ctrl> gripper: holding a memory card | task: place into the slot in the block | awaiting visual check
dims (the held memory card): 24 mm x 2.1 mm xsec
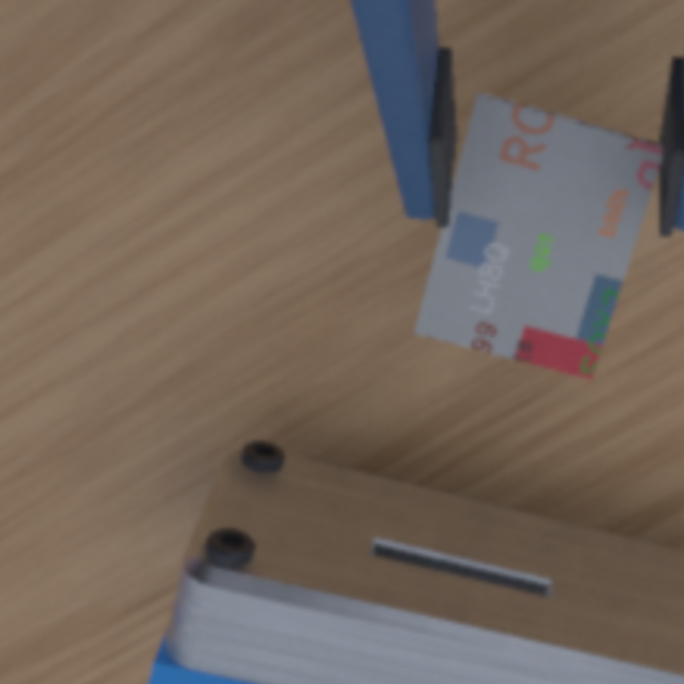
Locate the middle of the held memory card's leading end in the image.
[503, 354]
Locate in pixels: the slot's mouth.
[462, 568]
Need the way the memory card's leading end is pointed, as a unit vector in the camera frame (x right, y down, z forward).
[-0.27, 0.91, 0.31]
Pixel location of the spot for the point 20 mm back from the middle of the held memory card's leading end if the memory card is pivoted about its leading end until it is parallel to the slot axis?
[547, 215]
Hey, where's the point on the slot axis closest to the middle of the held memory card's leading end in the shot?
[527, 370]
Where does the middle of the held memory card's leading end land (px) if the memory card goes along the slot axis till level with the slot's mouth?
[441, 551]
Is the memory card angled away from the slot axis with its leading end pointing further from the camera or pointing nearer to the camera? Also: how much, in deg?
5 degrees nearer
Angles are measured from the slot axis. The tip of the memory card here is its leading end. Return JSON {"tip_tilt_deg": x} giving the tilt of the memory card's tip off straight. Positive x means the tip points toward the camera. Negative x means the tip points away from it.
{"tip_tilt_deg": 5}
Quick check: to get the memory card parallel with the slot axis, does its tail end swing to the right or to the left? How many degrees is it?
1 degree right
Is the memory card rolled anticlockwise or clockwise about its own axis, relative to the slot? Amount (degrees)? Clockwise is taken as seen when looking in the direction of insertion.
2 degrees clockwise
